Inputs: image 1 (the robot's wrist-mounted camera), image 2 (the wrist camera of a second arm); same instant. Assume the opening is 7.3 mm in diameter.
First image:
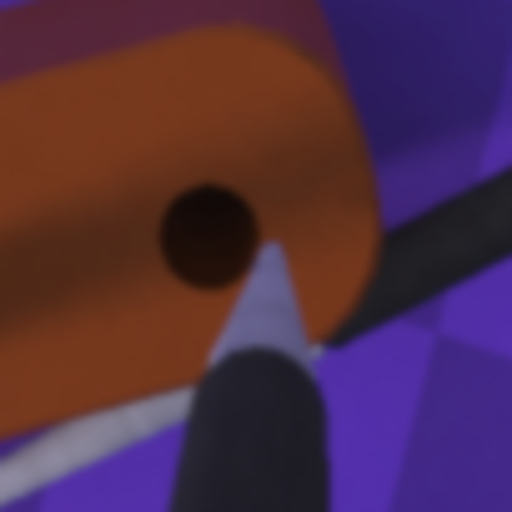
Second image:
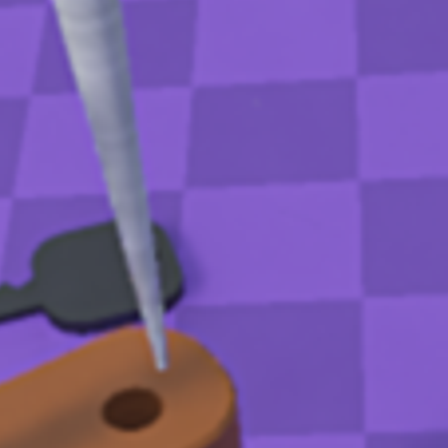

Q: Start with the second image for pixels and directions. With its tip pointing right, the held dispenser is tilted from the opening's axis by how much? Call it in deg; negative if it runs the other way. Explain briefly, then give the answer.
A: Tip at (163, 364)
30 mm back along its center line: (118, 149)
If it were straight, that would be at (132, 156)
The difference has a component of 11.9 px left
At about 9.6 px/mm, that's 11.9 / 9.6 = 1.2 mm
Its rear end leans asin(1.2 / 30) = 2° that way, so its tip points right
Answer: 2
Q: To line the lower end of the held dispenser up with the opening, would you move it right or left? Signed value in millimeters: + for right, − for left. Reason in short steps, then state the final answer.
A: Tip at (163, 364), opening at (132, 409)
Gap along the axis ≈ 5.6 mm
Pushed straight in, it lands at (168, 399)
Its miss has a component of 37.4 px right
Scale that way ≈ 8.62 px/mm
Offset = 37.4 / 8.62 = 4.3 mm
Answer: -4.3
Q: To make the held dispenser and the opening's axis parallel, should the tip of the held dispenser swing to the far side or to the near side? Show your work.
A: Tip at (163, 364)
30 mm back along its center line: (118, 149)
If it were straight, that would be at (132, 156)
The difference has a component of 9.6 px to the far side
At about 5.81 px/mm, that's 9.6 / 5.81 = 1.7 mm
Its rear end leans asin(1.7 / 30) = 3° that way, so its tip points to the near side
Answer: Far side
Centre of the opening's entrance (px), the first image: (209, 237)
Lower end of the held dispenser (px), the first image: (272, 253)
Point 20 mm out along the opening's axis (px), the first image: (208, 305)
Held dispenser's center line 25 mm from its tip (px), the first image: (266, 320)
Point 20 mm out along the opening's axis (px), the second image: (110, 279)
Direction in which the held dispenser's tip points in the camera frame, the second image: [0.16, 0.75, 0.64]
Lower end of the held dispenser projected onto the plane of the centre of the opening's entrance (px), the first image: (270, 235)
